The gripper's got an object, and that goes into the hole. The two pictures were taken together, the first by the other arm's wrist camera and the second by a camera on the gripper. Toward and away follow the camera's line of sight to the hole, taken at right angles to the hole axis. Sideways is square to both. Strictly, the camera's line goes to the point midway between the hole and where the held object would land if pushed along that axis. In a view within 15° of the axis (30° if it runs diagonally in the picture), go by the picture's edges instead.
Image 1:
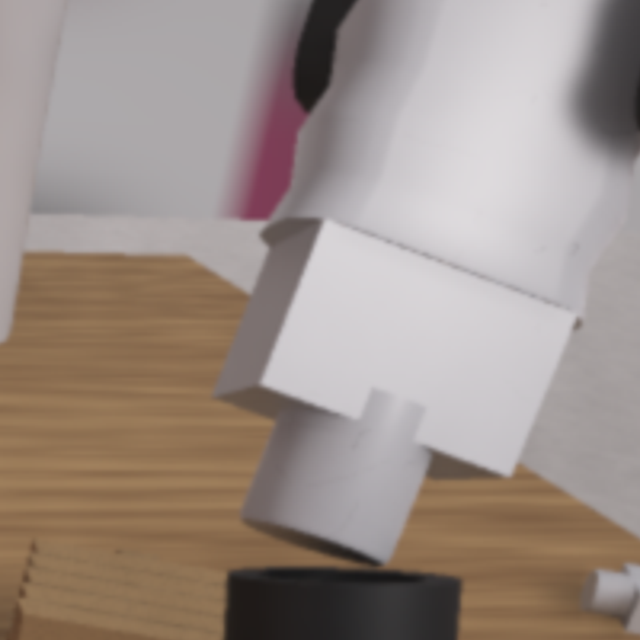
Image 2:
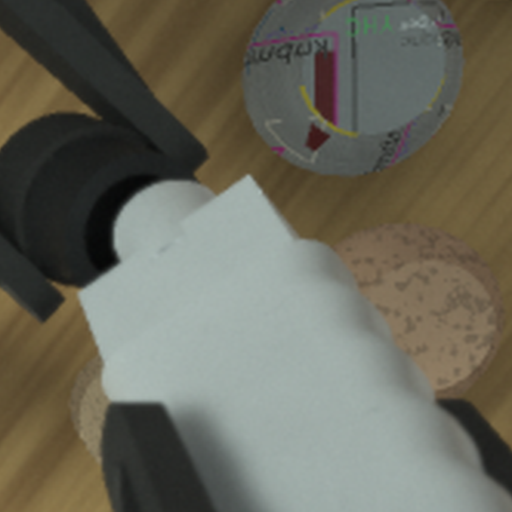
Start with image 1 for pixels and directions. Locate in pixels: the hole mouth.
(341, 575)

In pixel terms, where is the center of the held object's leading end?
(310, 542)

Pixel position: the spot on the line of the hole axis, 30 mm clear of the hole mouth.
(364, 233)

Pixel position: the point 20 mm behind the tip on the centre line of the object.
(394, 332)

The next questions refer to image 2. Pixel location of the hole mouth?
(136, 228)

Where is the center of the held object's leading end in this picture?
(167, 226)

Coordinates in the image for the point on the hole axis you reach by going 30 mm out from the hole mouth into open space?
(273, 296)

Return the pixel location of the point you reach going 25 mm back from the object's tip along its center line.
(226, 338)

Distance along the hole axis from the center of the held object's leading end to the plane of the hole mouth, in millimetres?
3 mm

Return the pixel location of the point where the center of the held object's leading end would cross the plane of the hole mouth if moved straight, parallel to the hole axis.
(155, 220)

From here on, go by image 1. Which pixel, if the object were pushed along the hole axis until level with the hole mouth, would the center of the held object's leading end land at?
(308, 574)

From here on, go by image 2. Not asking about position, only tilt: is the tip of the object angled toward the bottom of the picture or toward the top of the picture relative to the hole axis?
Up

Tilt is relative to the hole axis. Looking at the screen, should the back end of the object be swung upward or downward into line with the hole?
upward

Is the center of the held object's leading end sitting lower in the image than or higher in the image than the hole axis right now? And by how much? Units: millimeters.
2 mm higher

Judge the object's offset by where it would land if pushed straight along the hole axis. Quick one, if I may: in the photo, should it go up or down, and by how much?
Down, 2 mm

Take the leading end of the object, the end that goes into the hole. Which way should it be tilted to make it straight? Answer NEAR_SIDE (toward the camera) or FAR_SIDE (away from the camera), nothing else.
NEAR_SIDE

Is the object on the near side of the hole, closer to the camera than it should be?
No

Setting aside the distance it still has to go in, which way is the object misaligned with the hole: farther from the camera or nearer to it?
Farther
